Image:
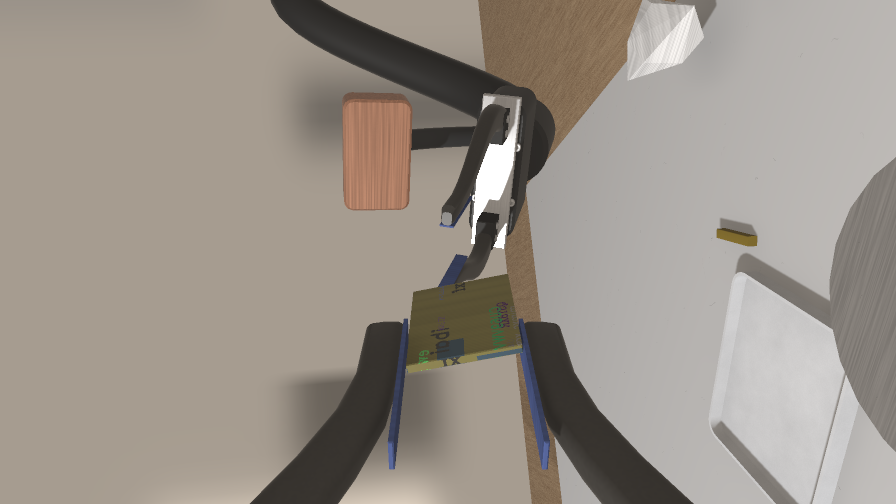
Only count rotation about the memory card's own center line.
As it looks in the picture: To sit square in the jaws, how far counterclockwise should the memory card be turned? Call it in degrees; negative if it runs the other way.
-12

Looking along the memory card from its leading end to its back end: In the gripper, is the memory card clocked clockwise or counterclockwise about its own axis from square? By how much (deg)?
12° clockwise

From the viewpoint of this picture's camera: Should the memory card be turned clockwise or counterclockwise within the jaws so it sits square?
clockwise

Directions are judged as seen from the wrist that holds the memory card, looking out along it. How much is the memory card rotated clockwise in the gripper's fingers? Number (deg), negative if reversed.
-12
